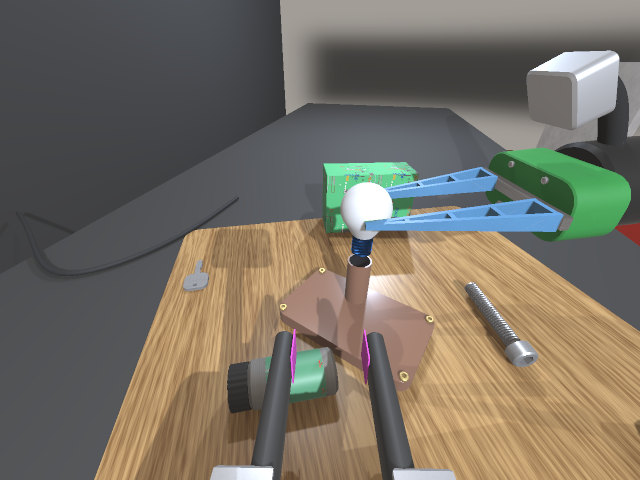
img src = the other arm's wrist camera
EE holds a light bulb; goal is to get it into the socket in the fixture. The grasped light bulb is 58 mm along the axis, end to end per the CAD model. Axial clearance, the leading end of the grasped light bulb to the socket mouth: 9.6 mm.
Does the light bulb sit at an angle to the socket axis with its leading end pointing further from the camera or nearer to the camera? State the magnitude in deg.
0°
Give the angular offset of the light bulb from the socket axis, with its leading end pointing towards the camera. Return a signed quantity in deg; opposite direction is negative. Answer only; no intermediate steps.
0
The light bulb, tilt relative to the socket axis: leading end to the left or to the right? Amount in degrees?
0°
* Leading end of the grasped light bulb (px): (361, 251)
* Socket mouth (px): (359, 260)
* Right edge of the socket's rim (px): (370, 261)
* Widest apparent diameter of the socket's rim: 21 px
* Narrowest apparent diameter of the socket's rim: 13 px
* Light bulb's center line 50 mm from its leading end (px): (367, 195)
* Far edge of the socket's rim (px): (360, 254)
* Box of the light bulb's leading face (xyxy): [351, 246, 370, 256]
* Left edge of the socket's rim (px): (349, 259)
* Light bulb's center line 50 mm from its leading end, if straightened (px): (367, 195)
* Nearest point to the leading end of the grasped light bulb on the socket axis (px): (360, 251)
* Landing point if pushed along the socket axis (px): (360, 260)
